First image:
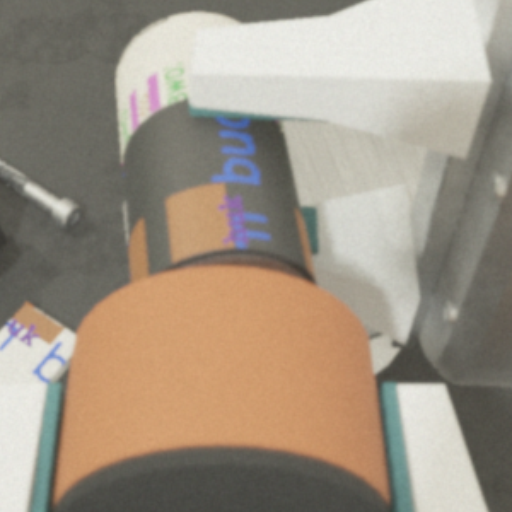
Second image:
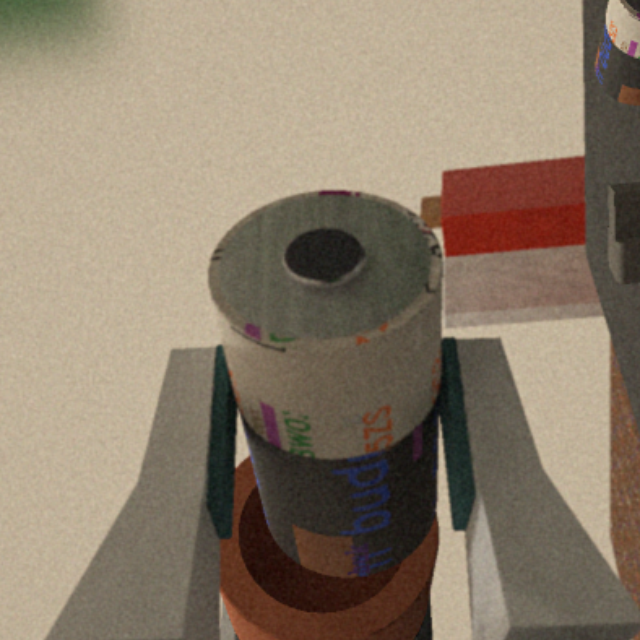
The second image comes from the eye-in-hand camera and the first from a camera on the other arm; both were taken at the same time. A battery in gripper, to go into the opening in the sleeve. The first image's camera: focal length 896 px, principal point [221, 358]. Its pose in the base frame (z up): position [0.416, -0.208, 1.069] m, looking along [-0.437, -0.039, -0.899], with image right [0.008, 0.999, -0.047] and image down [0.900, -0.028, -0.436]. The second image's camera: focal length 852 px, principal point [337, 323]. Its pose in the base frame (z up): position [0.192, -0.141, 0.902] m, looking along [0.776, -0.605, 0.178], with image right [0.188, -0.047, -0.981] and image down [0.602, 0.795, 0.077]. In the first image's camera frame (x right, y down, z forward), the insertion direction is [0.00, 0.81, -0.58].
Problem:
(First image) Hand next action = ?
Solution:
Swing the battery's tail end 7° right and 3° to the far side, pivoting on its leading end. Shift the battery 0.9 mm left and 5.7 mm to the near side. Then push it straight in.
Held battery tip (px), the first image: [227, 309]
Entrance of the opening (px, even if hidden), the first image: [221, 363]
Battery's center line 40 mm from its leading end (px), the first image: [203, 148]
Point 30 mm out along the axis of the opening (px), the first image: [221, 228]
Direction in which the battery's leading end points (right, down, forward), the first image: [0.11, 0.84, -0.54]
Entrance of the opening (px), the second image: [323, 528]
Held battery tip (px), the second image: [350, 498]
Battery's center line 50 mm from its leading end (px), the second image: [330, 315]
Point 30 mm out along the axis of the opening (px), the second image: [318, 458]
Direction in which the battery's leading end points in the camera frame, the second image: [0.07, 0.69, 0.72]
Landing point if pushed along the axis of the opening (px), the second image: [350, 532]
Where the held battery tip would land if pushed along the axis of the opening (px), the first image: [227, 382]

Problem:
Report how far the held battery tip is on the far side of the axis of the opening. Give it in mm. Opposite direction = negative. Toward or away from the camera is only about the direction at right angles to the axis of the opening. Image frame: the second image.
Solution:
-1.2

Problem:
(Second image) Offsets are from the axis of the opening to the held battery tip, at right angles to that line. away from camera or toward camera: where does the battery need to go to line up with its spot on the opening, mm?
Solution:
away from camera, 1.2 mm
